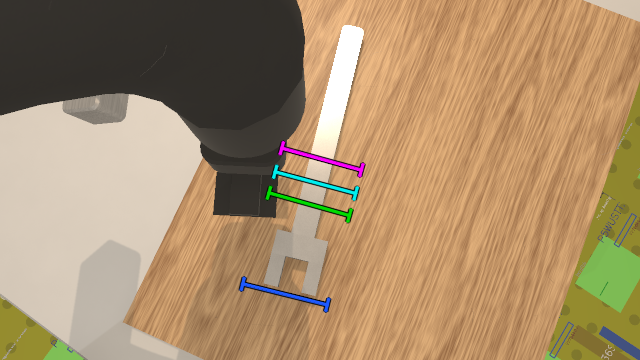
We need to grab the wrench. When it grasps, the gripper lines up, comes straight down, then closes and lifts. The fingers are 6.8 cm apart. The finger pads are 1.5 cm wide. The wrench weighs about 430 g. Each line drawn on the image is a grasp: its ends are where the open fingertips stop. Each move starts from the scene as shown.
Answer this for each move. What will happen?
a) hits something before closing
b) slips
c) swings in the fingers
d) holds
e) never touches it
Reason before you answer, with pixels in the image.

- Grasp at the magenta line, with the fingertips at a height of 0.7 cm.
Open fingertips: (281, 148) and (361, 170)
Way in: clear.
The fingers overlap it by 0.4 cm from their tips.
Width at the pads: 1.8 cm
Once gripped, the pads press on it head-on.
Weight: about 430 g
Center of mass: (320, 165), 0.6 cm horizontally from the middle of where it's gripped
The pads can hold that.
Answer: d

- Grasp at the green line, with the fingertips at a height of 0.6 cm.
Open fingertips: (268, 192) and (349, 215)
Way in: clear.
The fingers overlap it by 0.5 cm from their tips.
Width at the pads: 1.8 cm
Once gripped, the pads press on it head-on.
Weight: about 430 g
Center of mass: (320, 165), 3.4 cm horizontally from the middle of where it's gripped
The pads can hold that.
Answer: d
